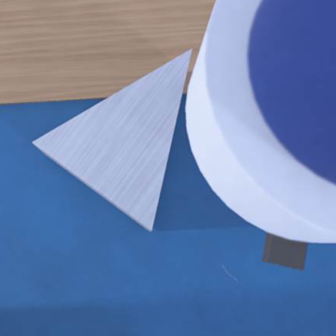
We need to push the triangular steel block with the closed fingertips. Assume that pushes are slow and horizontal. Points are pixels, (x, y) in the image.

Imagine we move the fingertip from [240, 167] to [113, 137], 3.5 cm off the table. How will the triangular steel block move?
It slides along with almost no turn.
